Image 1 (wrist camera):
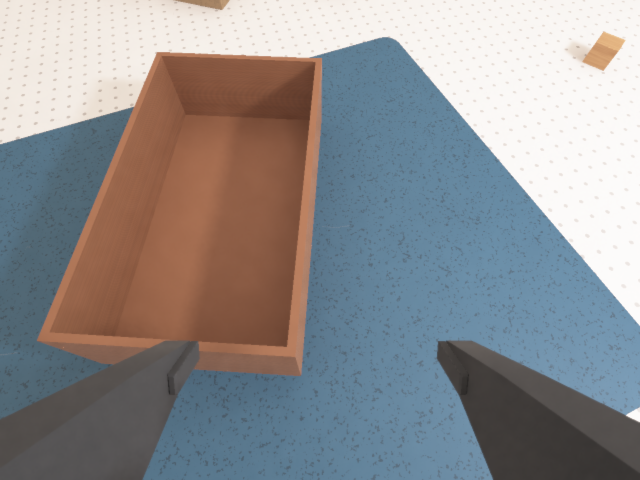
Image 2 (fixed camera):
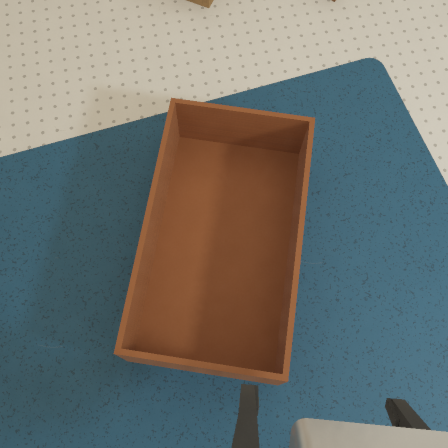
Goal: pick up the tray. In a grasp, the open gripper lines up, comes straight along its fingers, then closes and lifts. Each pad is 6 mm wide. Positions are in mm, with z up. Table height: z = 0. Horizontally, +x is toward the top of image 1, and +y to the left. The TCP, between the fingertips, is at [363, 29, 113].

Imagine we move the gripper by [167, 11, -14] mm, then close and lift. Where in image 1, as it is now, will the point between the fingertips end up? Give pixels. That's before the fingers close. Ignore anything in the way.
[297, 31]

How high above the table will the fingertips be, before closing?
99 mm

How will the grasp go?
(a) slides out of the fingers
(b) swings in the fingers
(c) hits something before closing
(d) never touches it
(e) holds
d
